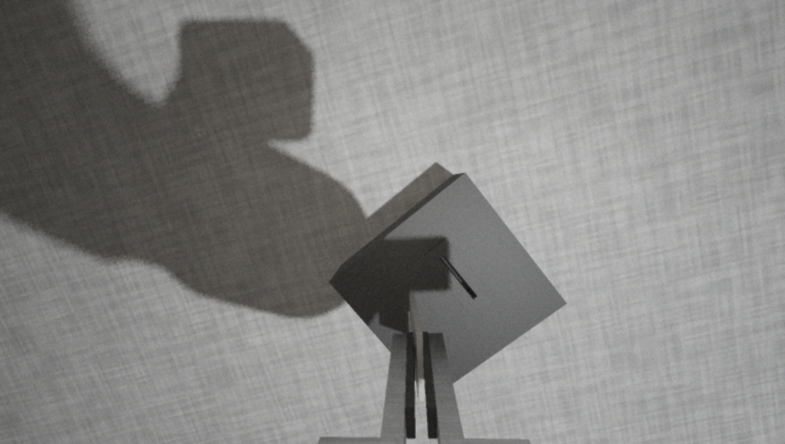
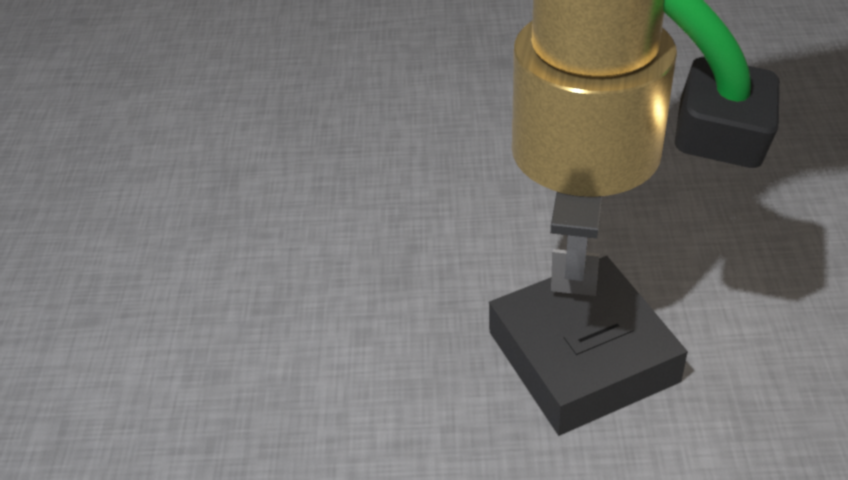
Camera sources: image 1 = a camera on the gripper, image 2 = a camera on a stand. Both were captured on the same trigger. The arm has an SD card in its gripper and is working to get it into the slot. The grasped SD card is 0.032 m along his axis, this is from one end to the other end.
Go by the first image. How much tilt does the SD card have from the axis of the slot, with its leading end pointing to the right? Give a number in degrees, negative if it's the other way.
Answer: -2.0
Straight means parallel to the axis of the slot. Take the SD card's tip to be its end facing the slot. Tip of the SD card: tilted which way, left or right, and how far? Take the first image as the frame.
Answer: 2.0° to the left
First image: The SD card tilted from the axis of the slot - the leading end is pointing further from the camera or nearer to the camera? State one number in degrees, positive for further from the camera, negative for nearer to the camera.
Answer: -1.0
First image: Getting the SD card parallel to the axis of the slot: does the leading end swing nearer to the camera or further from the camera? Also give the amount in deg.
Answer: Further, 1.0°
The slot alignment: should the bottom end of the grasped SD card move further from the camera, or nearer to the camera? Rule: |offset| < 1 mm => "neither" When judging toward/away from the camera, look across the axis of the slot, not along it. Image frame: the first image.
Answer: Nearer
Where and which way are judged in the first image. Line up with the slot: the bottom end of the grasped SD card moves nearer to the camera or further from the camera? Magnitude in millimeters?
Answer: Nearer, 10.0 mm
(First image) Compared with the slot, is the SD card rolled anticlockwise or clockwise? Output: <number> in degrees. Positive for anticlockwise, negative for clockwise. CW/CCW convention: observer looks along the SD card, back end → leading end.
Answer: -36.4
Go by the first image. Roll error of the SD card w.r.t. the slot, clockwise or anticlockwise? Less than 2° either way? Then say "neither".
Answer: Clockwise
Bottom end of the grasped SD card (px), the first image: (412, 318)
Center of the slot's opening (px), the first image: (458, 277)
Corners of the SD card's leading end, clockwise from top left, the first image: (409, 292), (413, 292), (416, 344), (411, 344)
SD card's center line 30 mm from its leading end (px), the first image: (419, 364)
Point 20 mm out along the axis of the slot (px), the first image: (469, 295)
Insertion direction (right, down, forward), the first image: [0.03, -0.14, 0.99]
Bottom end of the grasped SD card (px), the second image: (573, 292)
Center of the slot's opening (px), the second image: (598, 332)
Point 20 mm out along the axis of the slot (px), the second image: (601, 307)
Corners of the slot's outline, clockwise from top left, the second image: (577, 339), (617, 323), (620, 326), (580, 342)
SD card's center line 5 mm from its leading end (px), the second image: (573, 286)
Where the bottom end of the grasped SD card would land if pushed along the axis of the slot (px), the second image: (572, 299)
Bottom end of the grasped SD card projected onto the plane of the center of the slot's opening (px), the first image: (412, 312)
